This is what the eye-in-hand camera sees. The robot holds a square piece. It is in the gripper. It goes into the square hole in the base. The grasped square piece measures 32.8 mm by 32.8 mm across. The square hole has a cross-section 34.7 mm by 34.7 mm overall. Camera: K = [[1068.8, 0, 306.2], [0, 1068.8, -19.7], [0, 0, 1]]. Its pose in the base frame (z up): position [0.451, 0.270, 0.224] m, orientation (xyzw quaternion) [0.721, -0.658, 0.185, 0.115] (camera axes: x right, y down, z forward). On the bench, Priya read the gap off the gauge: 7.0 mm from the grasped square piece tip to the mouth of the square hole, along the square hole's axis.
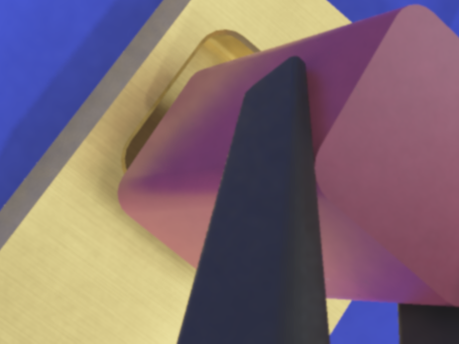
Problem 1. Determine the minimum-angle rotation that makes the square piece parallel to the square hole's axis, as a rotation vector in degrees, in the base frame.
[-8, -9, 0]
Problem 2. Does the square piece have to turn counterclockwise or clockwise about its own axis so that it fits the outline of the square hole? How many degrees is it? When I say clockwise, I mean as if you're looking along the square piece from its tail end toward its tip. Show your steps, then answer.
Across its tip, its midline runs from (174, 252) to (263, 111)
Matched to the square hole, that would run from (176, 253) to (262, 110)
So it's rolled about 1° clockwise
So: Counterclockwise, 1°
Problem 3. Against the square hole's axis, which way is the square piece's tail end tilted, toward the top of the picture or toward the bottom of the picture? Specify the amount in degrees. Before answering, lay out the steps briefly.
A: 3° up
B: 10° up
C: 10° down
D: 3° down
Tip at (220, 179)
50 mm back along its center line: (375, 159)
If it were straight, that would be at (337, 209)
The difference has a component of 56.4 px toward the top of the picture
At about 6.75 px/mm, that's 56.4 / 6.75 = 8.4 mm
Its tail end leans asin(8.4 / 50) = 10° that way, so its tip points toward the bottom of the picture
So: B
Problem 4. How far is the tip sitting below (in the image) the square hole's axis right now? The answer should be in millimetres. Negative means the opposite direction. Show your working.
Tip at (220, 179), square hole at (234, 145)
Gap along the axis ≈ 7.0 mm
Pushed straight in, it lands at (208, 175)
Its miss has a component of 35.5 px toward the bottom of the picture
Scale that way ≈ 5.14 px/mm
Offset = 35.5 / 5.14 = 6.9 mm
So: 6.9
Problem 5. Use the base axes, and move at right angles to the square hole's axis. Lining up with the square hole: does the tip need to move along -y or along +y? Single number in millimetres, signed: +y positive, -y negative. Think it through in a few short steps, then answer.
Move toward the bottom of the picture ≈ -6.9 mm, along [-0.99, 0.16, 0.00]
Move to the far side ≈ 3.9 mm, along [-0.16, -0.99, 0.00]
y: -6.9 × 0.16 + 3.9 × -0.99 = -5.0 mm
So: -5.0
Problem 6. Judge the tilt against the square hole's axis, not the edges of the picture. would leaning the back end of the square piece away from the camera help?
no
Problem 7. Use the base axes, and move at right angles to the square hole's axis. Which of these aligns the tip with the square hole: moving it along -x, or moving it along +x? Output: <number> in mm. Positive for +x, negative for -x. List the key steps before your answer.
Move toward the bottom of the picture ≈ -6.9 mm, along [-0.99, 0.16, 0.00]
Move to the far side ≈ 3.9 mm, along [-0.16, -0.99, 0.00]
x: -6.9 × -0.99 + 3.9 × -0.16 = 6.2 mm
So: 6.2
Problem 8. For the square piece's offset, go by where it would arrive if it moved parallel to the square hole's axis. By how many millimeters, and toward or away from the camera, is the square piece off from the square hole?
3.9 mm toward the camera.
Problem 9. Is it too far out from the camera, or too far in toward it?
Too far in toward the camera, 3.9 mm.
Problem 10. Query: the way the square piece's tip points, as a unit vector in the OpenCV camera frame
[-0.54, 0.21, 0.82]
